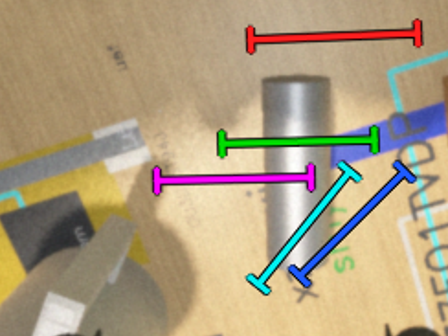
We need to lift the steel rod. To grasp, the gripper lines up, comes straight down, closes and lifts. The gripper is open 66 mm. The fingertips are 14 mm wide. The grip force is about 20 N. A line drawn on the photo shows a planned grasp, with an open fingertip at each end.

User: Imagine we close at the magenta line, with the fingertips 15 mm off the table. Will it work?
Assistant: No
